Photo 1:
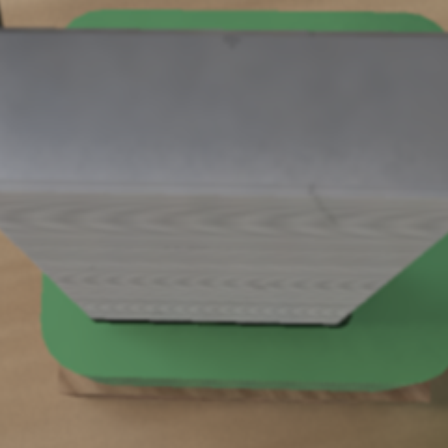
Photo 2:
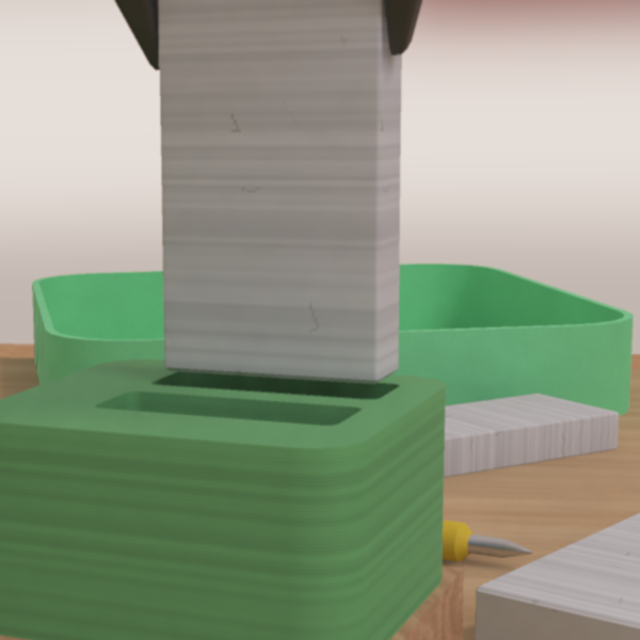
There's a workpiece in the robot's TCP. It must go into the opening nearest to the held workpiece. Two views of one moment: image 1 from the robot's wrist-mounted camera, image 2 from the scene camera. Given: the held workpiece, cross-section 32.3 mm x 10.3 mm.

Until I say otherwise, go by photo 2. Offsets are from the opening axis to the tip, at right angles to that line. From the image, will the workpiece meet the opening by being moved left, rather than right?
Yes
